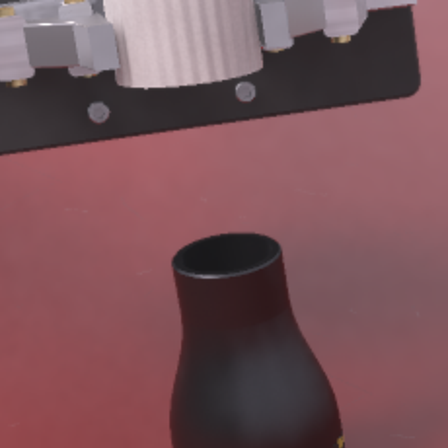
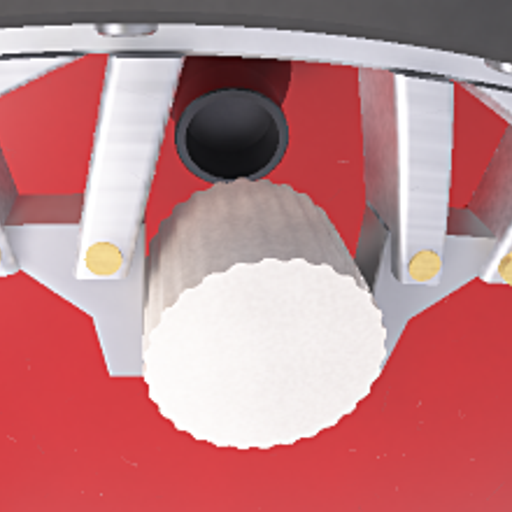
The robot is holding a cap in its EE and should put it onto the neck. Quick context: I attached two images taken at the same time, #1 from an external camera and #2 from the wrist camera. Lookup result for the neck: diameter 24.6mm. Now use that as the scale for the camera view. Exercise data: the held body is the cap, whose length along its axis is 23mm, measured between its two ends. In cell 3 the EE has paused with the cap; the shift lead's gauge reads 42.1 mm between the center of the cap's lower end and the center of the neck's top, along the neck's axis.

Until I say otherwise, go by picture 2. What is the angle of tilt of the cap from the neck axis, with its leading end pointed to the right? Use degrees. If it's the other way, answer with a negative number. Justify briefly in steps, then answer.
Leading end at x=244, y=270
20 mm back along its center line: x=264, y=352
If it were straight, that would be at x=255, y=371
The difference has a component of 11.0 px to the right
At about 7.63 px/mm, that's 11.0 / 7.63 = 1.4 mm
Its rear end leans asin(1.4 / 20) = 4° that way, so its leading end points to the left
Final answer: -4

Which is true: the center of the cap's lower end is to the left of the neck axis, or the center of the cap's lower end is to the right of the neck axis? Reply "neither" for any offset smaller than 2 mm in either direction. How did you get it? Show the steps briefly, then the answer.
Leading end at x=244, y=270, neck at x=232, y=140
Gap along the axis ≈ 42.1 mm
Pushed straight on, it lands at x=227, y=139
Its miss has a component of 5.2 px to the left
Scale that way ≈ 4.71 px/mm
Offset = 5.2 / 4.71 = 1.1 mm
Final answer: neither

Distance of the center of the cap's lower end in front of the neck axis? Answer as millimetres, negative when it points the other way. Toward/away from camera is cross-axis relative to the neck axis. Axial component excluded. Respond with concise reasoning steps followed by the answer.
Picture 2: leading end at x=244, y=270, neck at x=232, y=140
Picture 1: leading end at x=190, y=74, neck at x=226, y=253
Let g be the gap along the axis, d the offset away from picture 2's camera, and s the offset to the right in picture 2
s ≈ -1.1 mm
In picture 2 it looks 20.3 mm out along the axis: 0.49 g + 0.87 d + 0.01 s = 20.3
In picture 1 it looks 38.9 mm out along the axis: 0.92 g - 0.36 d + 0.13 s = 38.9
Solving: g = 42.3 mm, d = -0.5 mm
Final answer: 0.5

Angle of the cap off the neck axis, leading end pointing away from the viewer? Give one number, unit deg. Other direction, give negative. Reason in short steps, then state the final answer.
Leading end at x=244, y=270
20 mm back along its center line: x=264, y=352
If it were straight, that would be at x=255, y=371
The difference has a component of 16.1 px toward the viewer
At about 4.82 px/mm, that's 16.1 / 4.82 = 3.3 mm
Its rear end leans asin(3.3 / 20) = 9° that way, so its leading end points away from the viewer
Final answer: 9

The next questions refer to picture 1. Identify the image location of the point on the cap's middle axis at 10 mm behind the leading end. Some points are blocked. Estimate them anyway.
x=182, y=27

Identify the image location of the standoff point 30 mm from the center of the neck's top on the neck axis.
x=204, y=126

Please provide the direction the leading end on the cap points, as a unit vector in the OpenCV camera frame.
[0.08, 0.94, 0.34]

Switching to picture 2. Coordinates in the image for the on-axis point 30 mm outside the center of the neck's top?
x=245, y=224

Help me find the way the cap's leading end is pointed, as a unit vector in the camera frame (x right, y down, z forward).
[-0.02, -0.60, 0.80]

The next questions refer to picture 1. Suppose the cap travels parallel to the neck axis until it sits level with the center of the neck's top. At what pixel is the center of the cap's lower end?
x=221, y=254
